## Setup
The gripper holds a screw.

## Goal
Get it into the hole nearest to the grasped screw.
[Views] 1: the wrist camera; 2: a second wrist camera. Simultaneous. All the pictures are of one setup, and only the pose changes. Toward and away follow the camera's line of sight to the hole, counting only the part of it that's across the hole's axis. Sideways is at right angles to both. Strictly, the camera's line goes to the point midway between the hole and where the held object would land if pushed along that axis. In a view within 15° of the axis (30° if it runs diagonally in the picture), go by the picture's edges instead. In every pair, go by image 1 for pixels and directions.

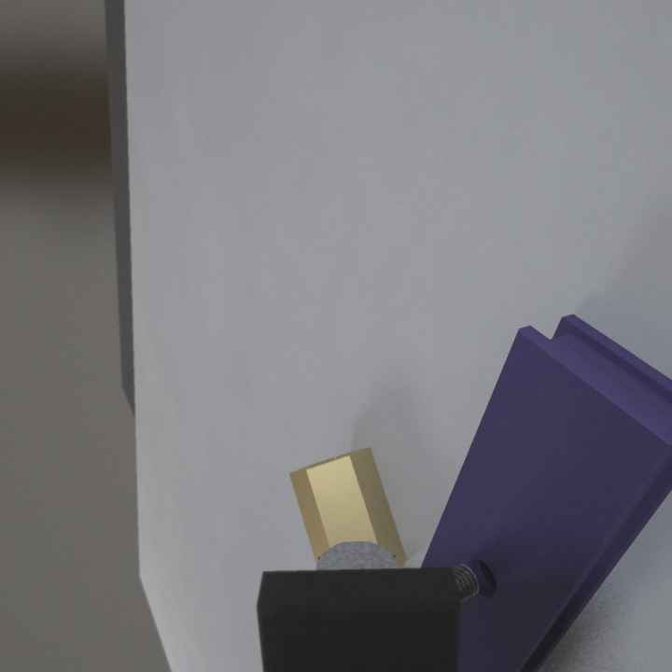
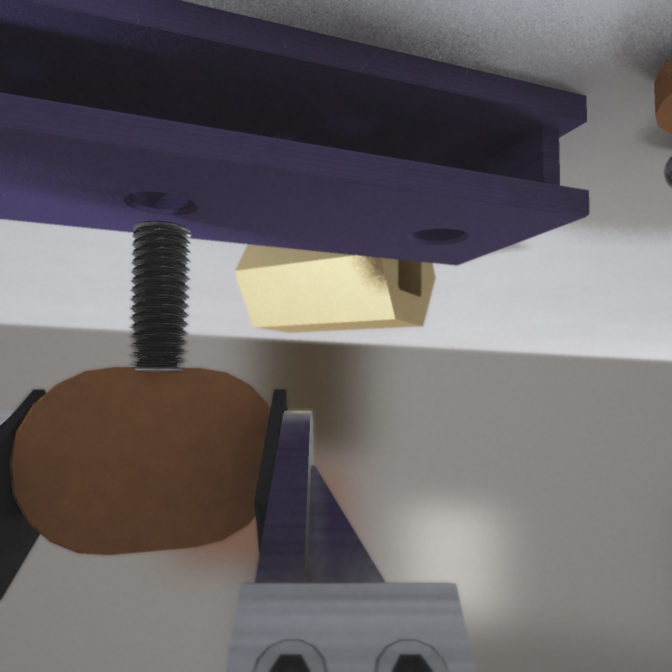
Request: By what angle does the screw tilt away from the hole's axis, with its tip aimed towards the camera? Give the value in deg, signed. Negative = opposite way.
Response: +1
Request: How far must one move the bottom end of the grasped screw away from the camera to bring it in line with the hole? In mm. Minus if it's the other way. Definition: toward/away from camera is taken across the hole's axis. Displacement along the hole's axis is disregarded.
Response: -1
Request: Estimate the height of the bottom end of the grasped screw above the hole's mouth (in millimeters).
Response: 3 mm

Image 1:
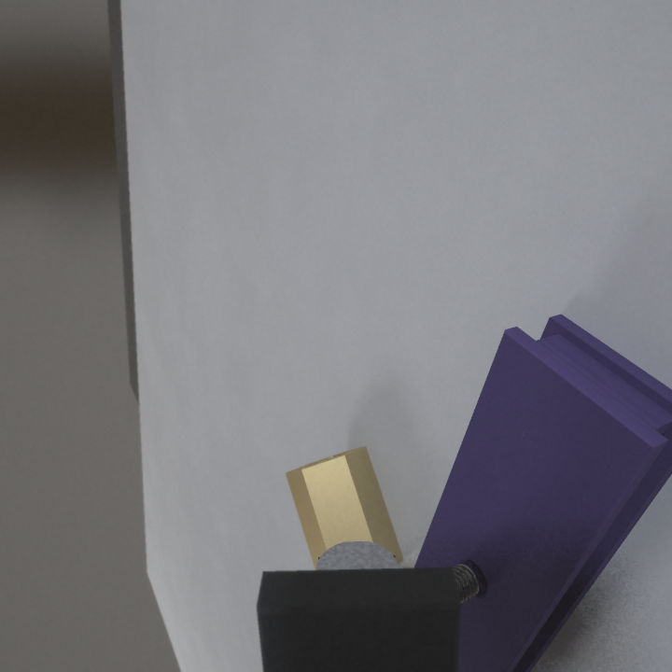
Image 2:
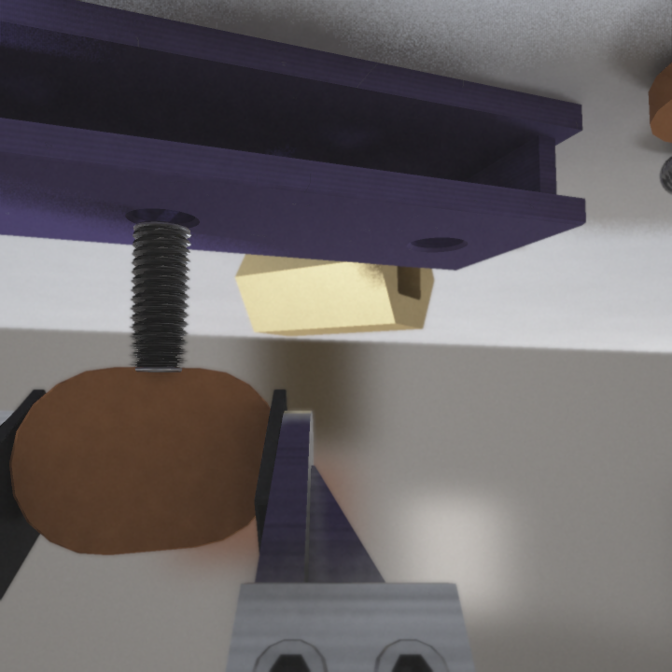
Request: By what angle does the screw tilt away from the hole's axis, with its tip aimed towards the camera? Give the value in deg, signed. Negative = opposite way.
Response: 0
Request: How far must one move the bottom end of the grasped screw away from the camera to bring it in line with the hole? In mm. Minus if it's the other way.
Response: 0
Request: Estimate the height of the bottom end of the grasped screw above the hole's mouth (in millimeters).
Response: 1 mm

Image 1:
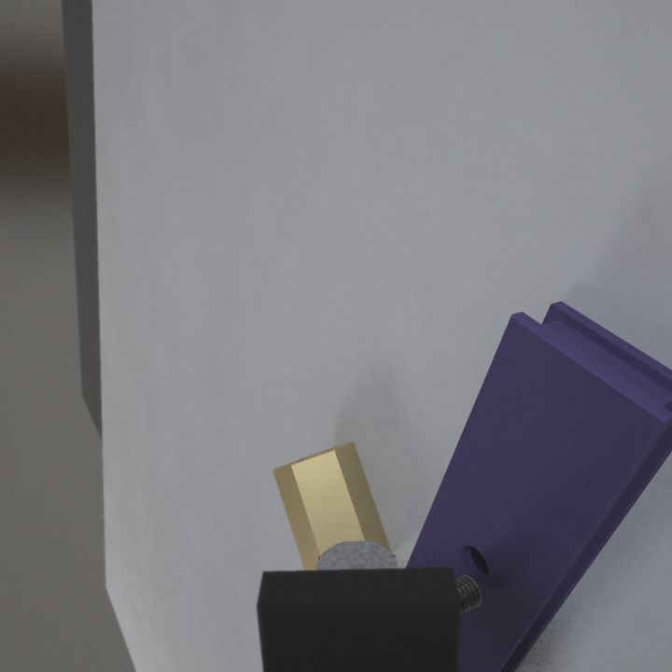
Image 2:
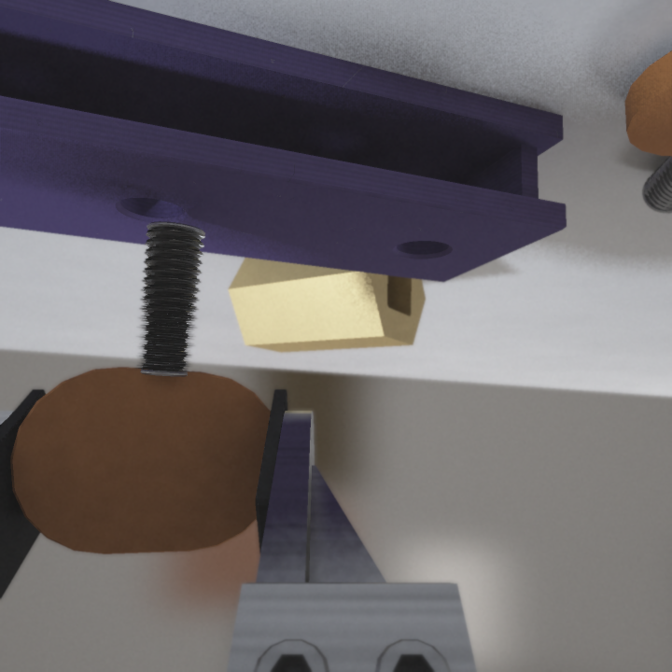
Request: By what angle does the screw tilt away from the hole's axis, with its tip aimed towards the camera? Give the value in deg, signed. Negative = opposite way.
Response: +2
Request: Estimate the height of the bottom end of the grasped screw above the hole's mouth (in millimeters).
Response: 3 mm

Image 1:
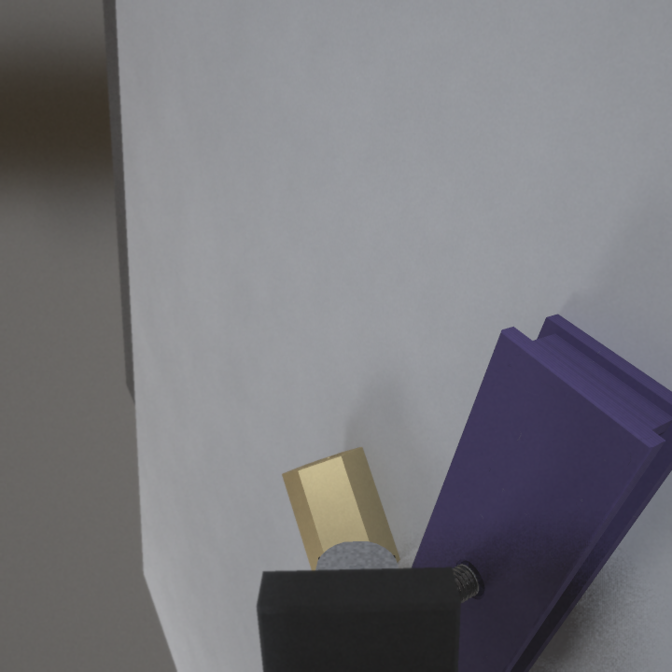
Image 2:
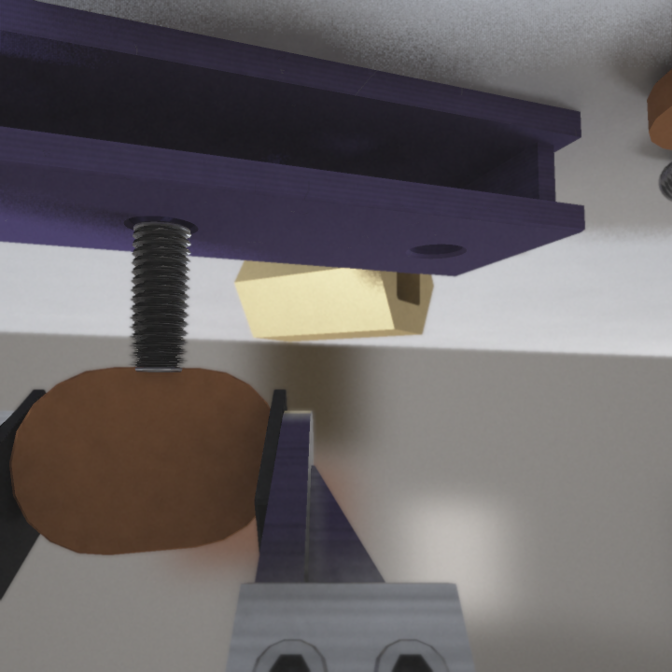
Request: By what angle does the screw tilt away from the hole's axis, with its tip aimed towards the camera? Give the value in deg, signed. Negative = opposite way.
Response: 0
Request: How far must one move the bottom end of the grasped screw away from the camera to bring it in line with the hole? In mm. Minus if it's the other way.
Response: 0
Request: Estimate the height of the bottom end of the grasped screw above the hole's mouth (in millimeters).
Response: 0 mm

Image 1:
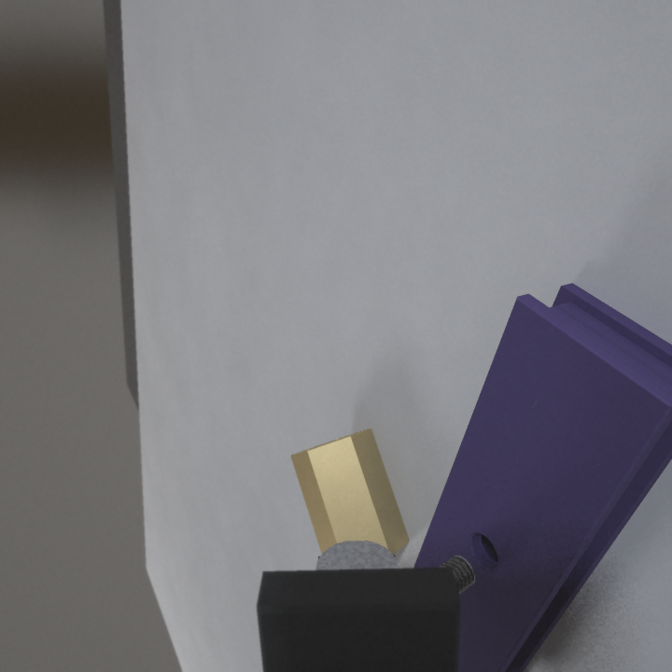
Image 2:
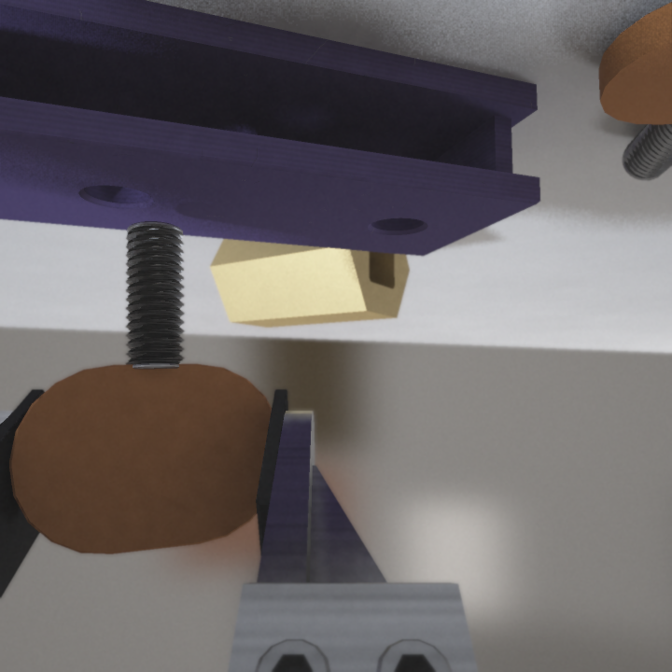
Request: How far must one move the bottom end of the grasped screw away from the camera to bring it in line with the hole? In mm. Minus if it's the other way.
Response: -5
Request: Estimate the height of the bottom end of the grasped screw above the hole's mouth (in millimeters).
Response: 4 mm

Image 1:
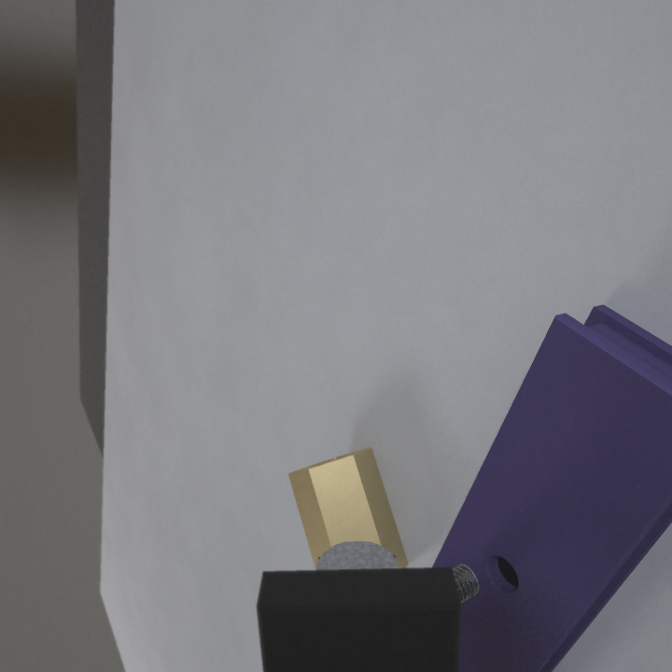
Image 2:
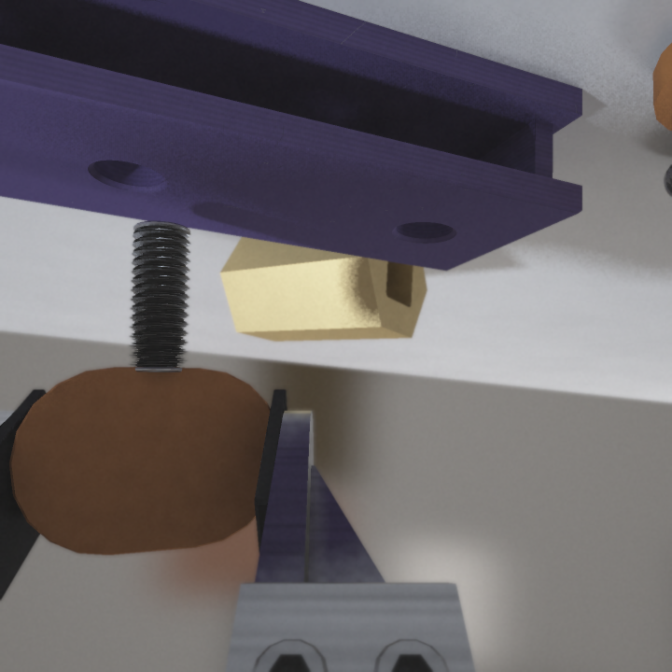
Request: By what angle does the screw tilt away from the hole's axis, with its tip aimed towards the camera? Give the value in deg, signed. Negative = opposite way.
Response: +5
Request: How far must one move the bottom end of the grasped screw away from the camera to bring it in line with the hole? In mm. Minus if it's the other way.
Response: -6
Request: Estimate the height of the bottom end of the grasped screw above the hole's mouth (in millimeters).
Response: 5 mm
